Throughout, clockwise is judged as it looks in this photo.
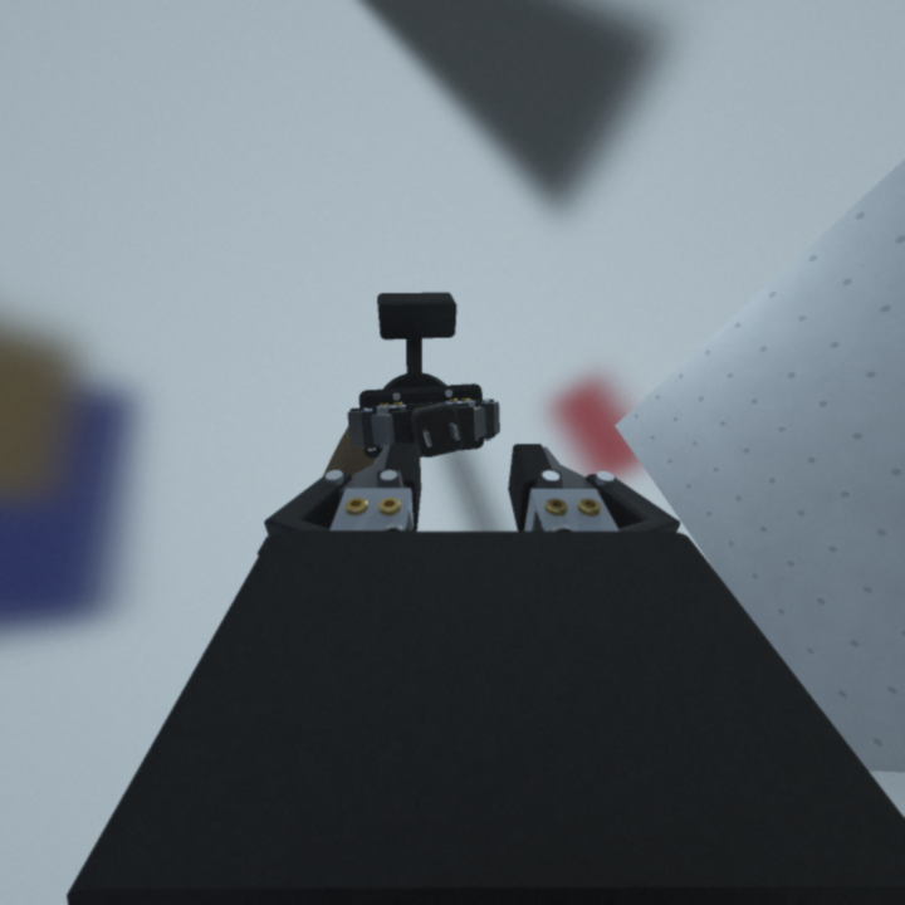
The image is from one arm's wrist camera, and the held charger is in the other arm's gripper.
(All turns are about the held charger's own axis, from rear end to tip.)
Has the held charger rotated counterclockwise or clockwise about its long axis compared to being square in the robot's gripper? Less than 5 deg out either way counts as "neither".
counterclockwise

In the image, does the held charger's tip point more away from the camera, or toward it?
toward

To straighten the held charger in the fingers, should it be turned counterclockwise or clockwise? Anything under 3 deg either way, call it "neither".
clockwise
